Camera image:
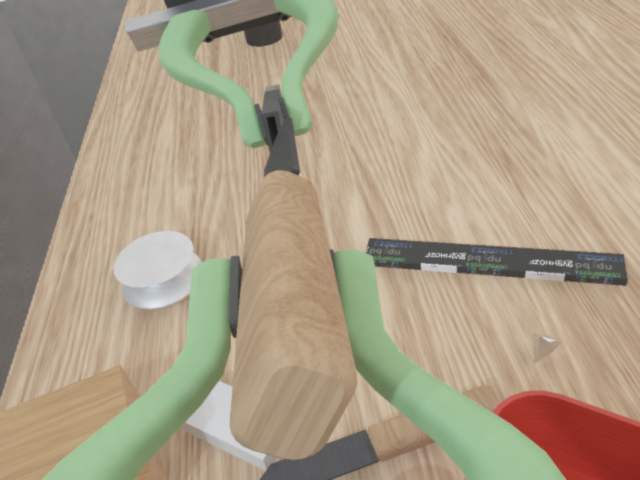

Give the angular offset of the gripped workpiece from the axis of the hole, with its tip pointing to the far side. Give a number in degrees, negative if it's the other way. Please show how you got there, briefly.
Tip at (277, 138)
50 mm back along its center line: (280, 187)
If it were straight, that would be at (275, 189)
The difference has a component of 1.4 px to the near side
At about 3.6 px/mm, that's 1.4 / 3.6 = 0.4 mm
Its rear end leans asin(0.4 / 50) = 0° that way
Final answer: 0

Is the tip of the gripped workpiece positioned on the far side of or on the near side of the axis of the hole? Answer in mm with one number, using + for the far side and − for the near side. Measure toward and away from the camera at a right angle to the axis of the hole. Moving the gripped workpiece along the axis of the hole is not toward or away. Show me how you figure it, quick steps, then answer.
Tip at (277, 138), hole at (276, 145)
Gap along the axis ≈ 3.5 mm
Pushed straight in, it lands at (277, 135)
Its miss has a component of 10.2 px to the near side
Scale that way ≈ 2.83 px/mm
Offset = 10.2 / 2.83 = 3.6 mm
Final answer: -3.6

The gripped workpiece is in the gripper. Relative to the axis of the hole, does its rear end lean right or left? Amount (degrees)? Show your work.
Tip at (277, 138)
50 mm back along its center line: (280, 187)
If it were straight, that would be at (275, 189)
The difference has a component of 5.2 px right
At about 3.82 px/mm, that's 5.2 / 3.82 = 1.4 mm
Its rear end leans asin(1.4 / 50) = 2° that way, so its tip points left
Final answer: 2° right

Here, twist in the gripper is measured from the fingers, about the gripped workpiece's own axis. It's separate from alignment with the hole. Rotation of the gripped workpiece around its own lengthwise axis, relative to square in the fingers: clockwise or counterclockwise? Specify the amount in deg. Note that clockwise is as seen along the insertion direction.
26° clockwise

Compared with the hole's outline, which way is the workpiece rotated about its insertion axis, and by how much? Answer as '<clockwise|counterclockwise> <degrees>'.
clockwise 33

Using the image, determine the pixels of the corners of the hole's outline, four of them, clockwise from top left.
(266, 117), (274, 115), (286, 172), (278, 174)

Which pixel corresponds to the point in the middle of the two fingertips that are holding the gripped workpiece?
(283, 260)

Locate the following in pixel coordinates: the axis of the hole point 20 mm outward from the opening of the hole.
(275, 163)

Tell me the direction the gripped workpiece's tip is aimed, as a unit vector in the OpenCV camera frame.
[-0.08, -0.42, 0.91]

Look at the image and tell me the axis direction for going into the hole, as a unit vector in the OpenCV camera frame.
[-0.05, -0.42, 0.91]

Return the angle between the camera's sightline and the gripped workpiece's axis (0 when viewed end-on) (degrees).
15

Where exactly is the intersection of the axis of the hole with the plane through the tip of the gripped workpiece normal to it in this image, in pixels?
(276, 148)
